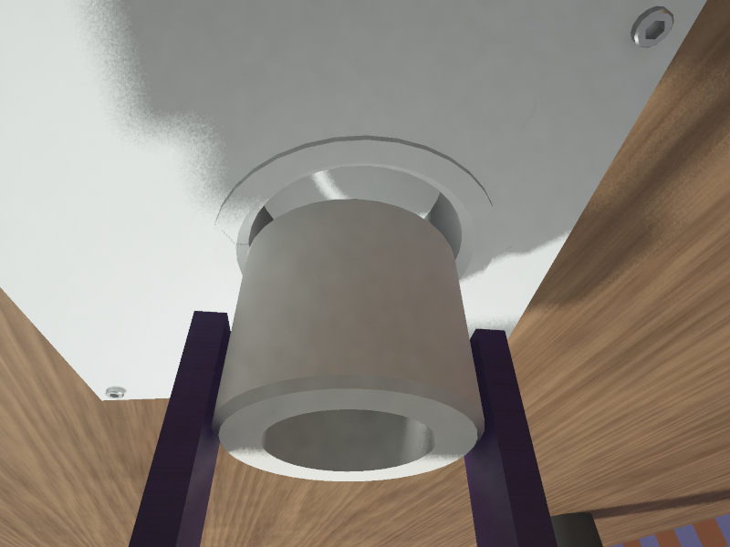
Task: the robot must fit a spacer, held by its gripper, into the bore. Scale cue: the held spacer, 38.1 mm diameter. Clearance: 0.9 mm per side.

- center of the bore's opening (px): [357, 260]
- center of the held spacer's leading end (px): [351, 278]
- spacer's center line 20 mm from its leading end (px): [349, 377]
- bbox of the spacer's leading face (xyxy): [245, 199, 455, 333]
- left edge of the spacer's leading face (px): [248, 281]
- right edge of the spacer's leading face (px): [454, 275]
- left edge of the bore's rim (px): [250, 267]
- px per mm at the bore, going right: 5.4
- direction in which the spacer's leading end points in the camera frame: [-0.01, -0.77, 0.63]
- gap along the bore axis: 3.3 mm
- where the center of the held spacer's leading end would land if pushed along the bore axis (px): [350, 264]
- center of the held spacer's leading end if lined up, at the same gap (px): [358, 274]

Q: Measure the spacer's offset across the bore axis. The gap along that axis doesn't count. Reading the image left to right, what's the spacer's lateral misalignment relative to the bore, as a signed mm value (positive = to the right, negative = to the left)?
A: -1.4 mm

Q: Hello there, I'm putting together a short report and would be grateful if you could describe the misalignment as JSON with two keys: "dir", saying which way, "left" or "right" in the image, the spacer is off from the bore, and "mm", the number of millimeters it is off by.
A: {"dir": "left", "mm": 1.4}

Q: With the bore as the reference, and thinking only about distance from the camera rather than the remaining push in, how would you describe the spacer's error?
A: Further from the camera than the target

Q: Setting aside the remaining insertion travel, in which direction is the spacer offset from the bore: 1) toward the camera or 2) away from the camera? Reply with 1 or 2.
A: 2

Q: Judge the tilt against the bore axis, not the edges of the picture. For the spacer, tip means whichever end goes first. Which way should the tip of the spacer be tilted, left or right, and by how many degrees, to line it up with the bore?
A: Left, 3 degrees

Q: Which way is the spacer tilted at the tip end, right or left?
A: Right

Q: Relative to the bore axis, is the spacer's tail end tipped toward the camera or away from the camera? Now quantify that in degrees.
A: 0°
